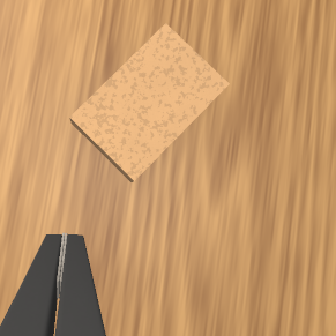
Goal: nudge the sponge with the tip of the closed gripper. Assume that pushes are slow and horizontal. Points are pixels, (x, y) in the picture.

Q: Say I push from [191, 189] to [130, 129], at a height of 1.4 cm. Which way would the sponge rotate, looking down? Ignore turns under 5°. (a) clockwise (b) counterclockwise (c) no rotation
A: a
